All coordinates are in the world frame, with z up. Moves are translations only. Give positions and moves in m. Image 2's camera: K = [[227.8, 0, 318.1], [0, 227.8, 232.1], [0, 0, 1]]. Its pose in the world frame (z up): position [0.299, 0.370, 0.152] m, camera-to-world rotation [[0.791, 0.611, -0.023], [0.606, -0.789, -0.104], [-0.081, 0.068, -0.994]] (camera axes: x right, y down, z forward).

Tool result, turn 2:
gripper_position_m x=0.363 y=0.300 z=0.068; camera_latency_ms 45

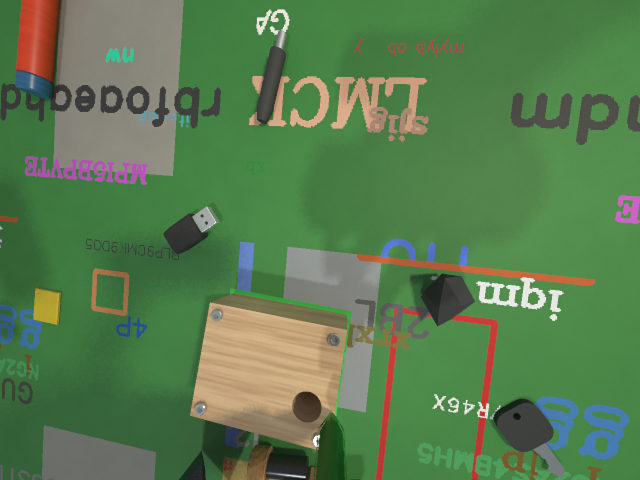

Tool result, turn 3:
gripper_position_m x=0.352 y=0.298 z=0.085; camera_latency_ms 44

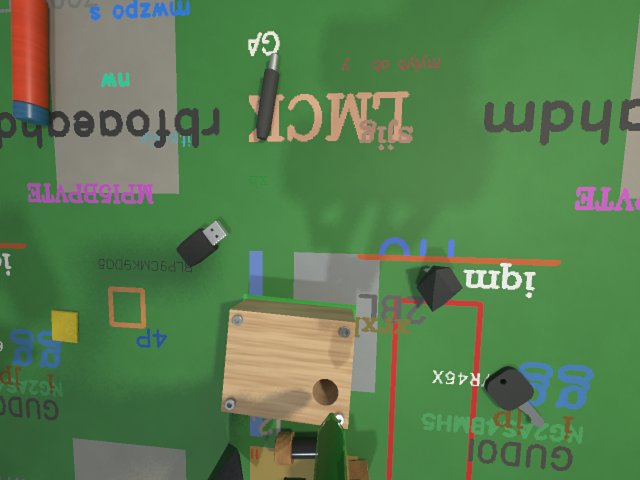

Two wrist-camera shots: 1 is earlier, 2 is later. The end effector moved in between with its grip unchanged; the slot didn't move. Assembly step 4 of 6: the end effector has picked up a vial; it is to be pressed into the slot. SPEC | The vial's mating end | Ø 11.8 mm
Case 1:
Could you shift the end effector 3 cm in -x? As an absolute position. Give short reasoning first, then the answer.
Now at x=0.352 y=0.298 z=0.085
Move by x=-0.030 y=0.000 z=0.000
x: 0.352 - 0.030 = 0.322
y: 0.298 + 0.000 = 0.298
z: 0.085 + 0.000 = 0.085
So: x=0.322 y=0.298 z=0.085
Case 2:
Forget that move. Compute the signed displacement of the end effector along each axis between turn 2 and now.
x=-0.011 y=-0.002 z=0.017
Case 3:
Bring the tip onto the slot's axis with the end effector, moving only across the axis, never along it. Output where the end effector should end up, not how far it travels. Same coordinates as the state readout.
x=0.350 y=0.294 z=0.085
